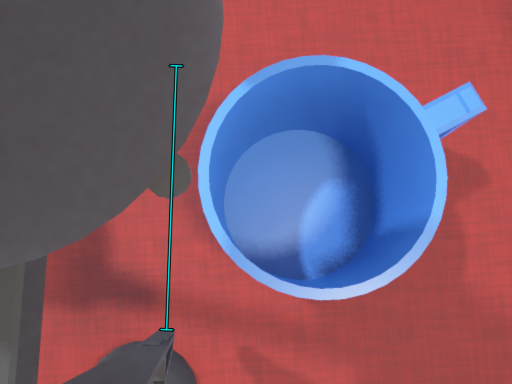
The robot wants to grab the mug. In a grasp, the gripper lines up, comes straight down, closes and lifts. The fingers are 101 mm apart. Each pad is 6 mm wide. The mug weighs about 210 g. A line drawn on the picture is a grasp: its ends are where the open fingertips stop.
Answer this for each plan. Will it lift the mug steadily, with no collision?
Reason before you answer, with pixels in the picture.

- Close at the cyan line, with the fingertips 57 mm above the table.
Open fingertips: [166, 329] and [176, 65]
Way in: clear.
Between the pads: nothing. They close 10 mm to the side of it.
Answer: No.
